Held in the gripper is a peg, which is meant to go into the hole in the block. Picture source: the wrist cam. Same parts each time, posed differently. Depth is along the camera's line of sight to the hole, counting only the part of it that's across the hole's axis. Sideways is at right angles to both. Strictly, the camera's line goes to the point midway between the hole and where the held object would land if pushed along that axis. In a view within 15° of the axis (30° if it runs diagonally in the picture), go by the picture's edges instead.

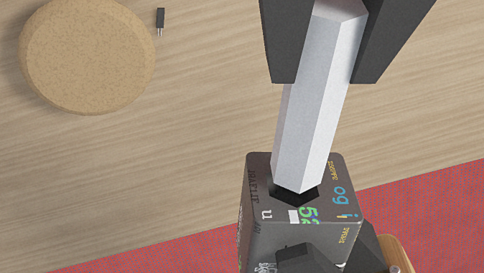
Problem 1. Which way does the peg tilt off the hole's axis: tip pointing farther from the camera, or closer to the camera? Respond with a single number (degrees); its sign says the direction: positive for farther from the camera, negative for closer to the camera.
0

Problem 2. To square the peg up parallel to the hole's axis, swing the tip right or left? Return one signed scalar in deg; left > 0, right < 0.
0

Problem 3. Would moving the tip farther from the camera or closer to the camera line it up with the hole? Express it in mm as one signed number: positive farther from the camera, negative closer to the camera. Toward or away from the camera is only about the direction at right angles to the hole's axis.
0
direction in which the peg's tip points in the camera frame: [0.00, 0.76, 0.65]
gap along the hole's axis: 6 mm

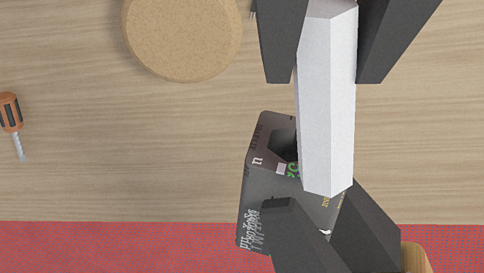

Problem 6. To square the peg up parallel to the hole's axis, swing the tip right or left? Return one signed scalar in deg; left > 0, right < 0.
11

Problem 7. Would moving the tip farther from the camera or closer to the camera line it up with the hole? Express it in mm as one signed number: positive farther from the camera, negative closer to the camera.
16
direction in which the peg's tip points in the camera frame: [0.18, 0.79, 0.59]
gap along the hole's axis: 4 mm

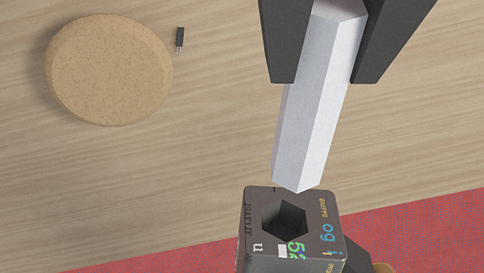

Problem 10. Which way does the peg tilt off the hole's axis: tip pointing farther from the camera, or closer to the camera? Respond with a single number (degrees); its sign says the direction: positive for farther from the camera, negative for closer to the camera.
0

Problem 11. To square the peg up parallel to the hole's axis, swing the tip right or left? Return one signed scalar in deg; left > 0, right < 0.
0

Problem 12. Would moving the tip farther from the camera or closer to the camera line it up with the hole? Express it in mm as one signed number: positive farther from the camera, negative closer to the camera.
0
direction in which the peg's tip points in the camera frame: [0.00, 0.76, 0.65]
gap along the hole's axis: 27 mm

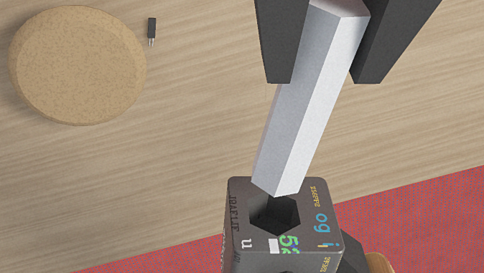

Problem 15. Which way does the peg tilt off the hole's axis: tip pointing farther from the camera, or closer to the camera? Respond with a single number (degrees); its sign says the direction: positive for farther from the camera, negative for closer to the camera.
-6

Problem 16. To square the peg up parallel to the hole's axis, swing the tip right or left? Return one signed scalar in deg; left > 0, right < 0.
-7

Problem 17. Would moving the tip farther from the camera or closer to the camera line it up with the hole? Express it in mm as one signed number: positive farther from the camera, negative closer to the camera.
-5
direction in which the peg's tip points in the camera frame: [-0.14, 0.79, 0.59]
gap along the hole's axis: 12 mm
